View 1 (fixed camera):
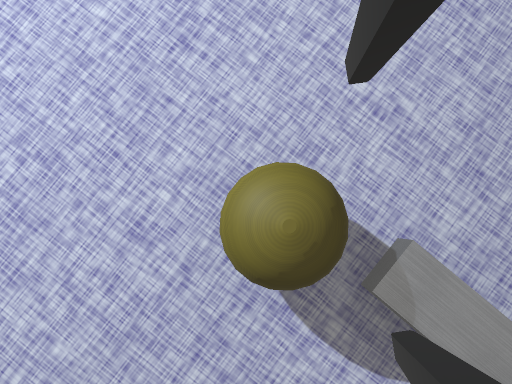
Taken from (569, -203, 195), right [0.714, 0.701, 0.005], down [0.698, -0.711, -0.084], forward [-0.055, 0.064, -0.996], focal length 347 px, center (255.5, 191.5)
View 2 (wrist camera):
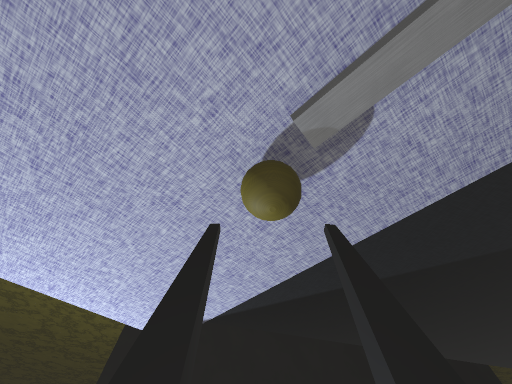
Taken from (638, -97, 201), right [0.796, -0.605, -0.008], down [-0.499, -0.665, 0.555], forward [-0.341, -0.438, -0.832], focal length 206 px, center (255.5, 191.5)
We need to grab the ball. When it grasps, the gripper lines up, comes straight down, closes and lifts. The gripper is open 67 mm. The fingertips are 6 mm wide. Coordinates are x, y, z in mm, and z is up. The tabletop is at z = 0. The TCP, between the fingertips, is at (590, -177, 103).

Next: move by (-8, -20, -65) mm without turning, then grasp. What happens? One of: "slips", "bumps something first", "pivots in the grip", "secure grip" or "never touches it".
secure grip

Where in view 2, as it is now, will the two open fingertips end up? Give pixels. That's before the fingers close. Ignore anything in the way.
(237, 195) and (307, 195)

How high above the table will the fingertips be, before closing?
37 mm

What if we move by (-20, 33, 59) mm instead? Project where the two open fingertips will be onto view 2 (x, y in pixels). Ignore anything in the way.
(95, 309) and (277, 311)

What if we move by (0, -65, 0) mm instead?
(276, 275) and (362, 276)

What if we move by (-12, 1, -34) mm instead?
(214, 202) and (298, 203)

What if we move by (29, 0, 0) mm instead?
(256, 204) and (369, 205)

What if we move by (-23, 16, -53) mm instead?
(196, 184) and (274, 184)

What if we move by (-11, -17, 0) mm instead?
(225, 247) and (321, 248)
